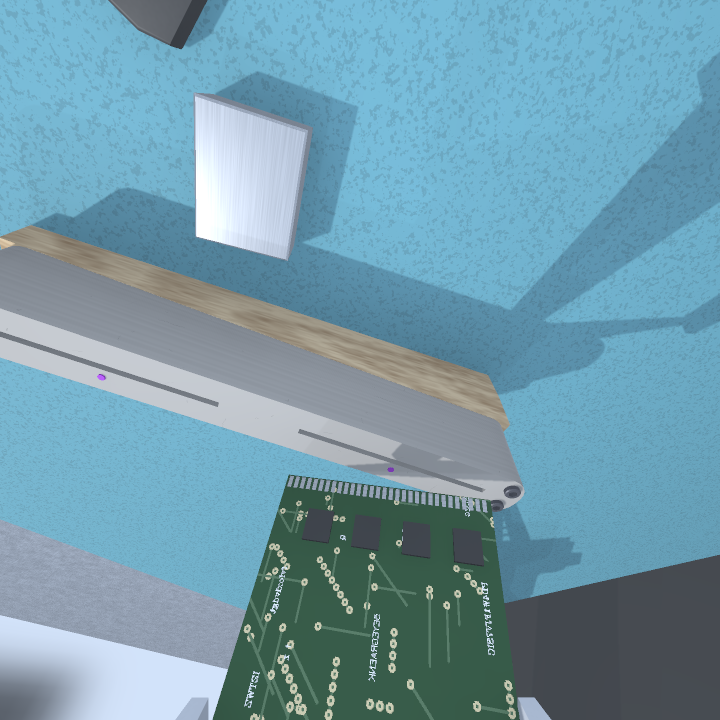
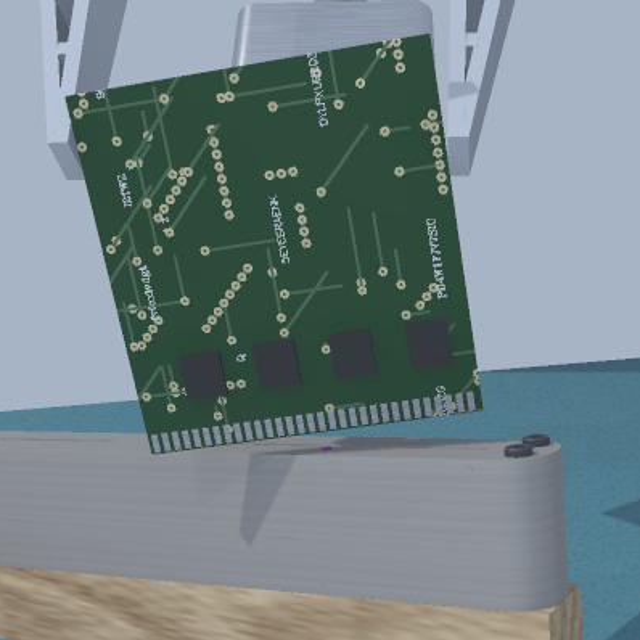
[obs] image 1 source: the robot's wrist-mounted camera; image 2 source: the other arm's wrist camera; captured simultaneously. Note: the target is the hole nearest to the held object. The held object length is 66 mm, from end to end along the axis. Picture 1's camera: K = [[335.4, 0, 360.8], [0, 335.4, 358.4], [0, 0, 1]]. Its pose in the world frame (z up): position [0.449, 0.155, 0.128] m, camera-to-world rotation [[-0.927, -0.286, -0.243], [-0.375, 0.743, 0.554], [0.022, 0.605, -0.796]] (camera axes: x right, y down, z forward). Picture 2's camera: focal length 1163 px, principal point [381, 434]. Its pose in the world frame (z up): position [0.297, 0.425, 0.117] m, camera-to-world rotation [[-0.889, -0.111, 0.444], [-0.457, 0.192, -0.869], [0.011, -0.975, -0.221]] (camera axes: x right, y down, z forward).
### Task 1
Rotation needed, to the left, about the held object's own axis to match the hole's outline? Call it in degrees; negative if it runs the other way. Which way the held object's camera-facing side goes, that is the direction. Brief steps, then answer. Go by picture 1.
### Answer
Across its leading end, its midline runs from [292, 475] to [486, 500]
Matched to the hole, that would run from [293, 458] to [470, 514]
So it's rolled about 22° to the left
Final answer: -22
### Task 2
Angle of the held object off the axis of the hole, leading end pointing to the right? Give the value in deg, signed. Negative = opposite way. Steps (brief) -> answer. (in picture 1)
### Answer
Leading end at [386, 487]
30 mm back along its center line: [375, 602]
If it were straight, that would be at [384, 597]
The difference has a component of 9.8 px to the left
At about 4.06 px/mm, that's 9.8 / 4.06 = 2.4 mm
Its tail end leans asin(2.4 / 30) = 5° that way, so its leading end points to the right
Final answer: 5
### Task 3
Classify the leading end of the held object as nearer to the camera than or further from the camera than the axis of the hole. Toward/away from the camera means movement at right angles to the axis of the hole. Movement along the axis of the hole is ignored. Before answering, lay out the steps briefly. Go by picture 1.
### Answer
Picture 1: leading end at [386, 487], hole at [395, 462]
Picture 2: leading end at [315, 432], hole at [336, 445]
Let g be the gap along the axis, d the offset away from picture 1's camera, and s the offset to the right in picture 1
s ≈ -3.1 mm
In picture 1 it looks 7.7 mm out along the axis: 0.79 g + 0.61 d + 0.01 s = 7.7
In picture 2 it looks 2.9 mm out along the axis: 0.98 g - 0.18 d - 0.02 s = 2.9
Solving: g = 4.2 mm, d = 7.2 mm
Final answer: further
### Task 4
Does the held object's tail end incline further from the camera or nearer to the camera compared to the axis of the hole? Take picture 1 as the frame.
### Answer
further
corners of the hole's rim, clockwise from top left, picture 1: [302, 429], [483, 488], [480, 491], [300, 433]
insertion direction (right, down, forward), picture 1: [0.07, -0.57, 0.82]
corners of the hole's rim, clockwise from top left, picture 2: [202, 443], [208, 442], [487, 447], [483, 449]
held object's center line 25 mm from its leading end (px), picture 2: [290, 302]
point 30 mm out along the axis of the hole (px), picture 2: [323, 290]
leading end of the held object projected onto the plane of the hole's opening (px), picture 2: [317, 453]
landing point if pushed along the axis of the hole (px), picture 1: [386, 476]
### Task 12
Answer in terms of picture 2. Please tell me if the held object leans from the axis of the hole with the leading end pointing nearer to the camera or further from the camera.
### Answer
further
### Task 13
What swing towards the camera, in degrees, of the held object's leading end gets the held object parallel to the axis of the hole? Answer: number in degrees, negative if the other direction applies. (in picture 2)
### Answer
9
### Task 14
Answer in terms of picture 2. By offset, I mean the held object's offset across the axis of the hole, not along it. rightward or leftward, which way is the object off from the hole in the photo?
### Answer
leftward
